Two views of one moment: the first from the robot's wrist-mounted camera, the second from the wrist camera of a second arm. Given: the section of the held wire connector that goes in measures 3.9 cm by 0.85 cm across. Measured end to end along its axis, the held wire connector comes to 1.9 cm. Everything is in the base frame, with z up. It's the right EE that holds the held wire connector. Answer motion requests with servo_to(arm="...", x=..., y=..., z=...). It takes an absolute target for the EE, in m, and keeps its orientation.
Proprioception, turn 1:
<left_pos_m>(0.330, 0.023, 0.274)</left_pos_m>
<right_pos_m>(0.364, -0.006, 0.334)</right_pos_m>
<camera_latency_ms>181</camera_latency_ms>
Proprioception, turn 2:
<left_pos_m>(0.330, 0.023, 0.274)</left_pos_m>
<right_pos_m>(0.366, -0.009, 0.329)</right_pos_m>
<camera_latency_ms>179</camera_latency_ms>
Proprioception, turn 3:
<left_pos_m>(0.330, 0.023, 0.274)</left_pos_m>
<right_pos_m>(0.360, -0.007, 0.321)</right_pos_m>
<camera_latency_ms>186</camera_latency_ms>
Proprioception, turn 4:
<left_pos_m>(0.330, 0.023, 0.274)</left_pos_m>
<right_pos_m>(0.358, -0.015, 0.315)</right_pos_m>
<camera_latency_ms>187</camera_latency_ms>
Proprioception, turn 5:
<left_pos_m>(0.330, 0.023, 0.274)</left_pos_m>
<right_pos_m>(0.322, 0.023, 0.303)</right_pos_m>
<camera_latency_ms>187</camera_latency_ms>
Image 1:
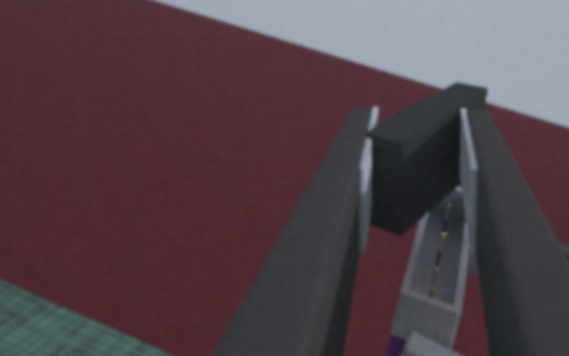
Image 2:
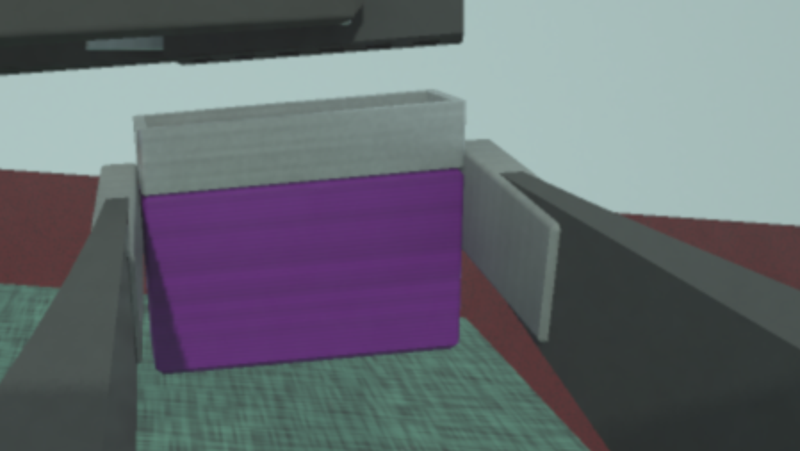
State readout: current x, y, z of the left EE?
(0.330, 0.023, 0.274)
